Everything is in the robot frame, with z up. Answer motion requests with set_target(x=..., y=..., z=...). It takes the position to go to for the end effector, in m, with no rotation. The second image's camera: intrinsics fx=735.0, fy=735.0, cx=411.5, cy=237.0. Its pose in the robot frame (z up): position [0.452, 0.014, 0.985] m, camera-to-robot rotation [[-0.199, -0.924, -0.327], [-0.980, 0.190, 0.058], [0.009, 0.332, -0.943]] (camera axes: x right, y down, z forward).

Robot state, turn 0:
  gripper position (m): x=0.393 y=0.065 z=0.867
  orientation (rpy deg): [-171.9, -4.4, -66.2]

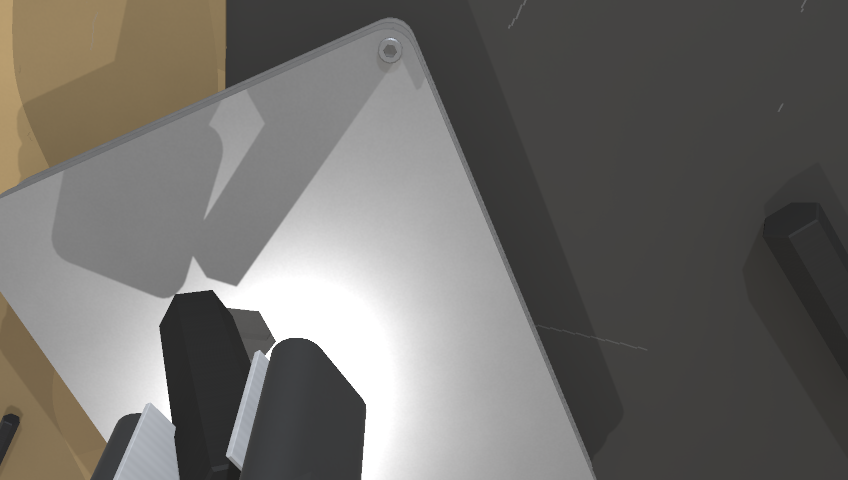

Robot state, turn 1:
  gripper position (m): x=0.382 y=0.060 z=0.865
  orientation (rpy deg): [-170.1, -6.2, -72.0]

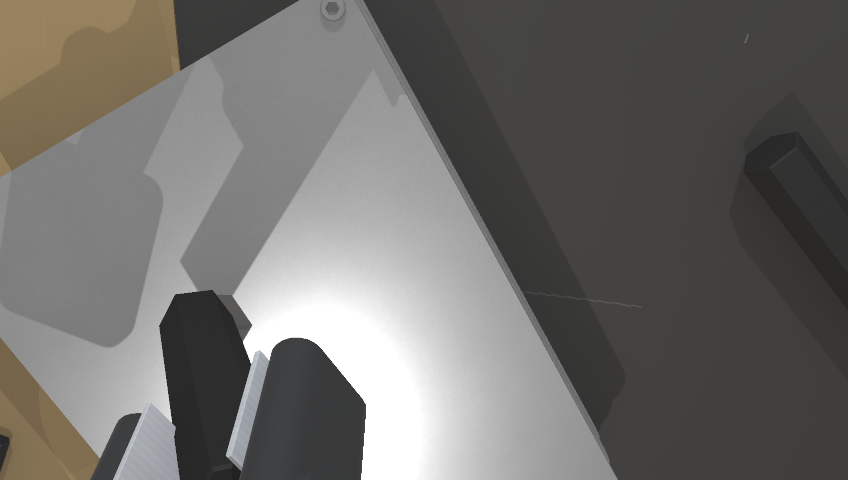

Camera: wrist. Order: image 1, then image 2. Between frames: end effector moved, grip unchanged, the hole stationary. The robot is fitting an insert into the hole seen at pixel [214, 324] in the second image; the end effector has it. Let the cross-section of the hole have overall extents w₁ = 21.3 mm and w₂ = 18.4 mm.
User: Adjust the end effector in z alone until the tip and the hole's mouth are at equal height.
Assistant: set_target(x=0.382, y=0.060, z=0.853)
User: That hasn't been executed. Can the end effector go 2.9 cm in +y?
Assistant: set_target(x=0.382, y=0.089, z=0.865)
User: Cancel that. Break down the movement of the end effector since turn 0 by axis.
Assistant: x=-0.011 y=-0.005 z=-0.002
